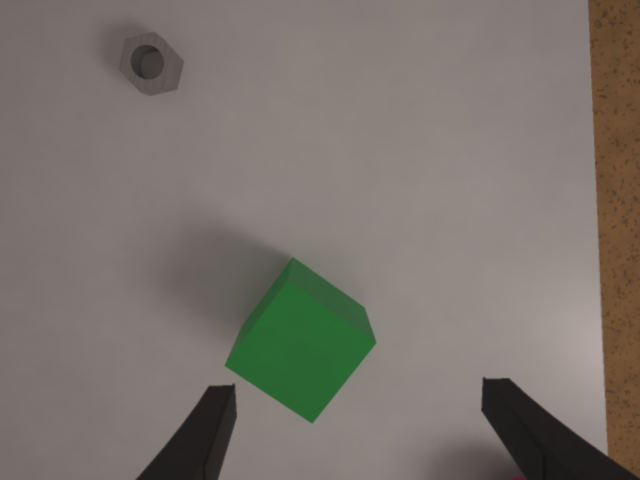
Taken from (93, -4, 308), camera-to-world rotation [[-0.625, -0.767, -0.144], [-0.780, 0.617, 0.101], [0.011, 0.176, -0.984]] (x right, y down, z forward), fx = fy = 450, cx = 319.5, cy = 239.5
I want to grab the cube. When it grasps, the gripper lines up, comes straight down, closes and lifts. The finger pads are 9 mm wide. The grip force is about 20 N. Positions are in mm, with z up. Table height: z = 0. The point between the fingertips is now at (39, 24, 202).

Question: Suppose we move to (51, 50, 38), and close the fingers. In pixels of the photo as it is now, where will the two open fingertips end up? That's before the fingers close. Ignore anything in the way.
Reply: (237, 270) and (339, 268)

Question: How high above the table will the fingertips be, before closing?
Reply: 38 mm

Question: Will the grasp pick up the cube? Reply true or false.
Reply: false

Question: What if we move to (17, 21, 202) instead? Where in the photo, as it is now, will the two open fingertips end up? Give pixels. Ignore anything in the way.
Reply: (301, 450) and (541, 444)

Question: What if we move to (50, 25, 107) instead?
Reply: (254, 275) and (390, 271)

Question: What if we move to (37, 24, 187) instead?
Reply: (249, 378) and (467, 372)

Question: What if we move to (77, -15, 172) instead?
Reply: (270, 179) and (480, 175)
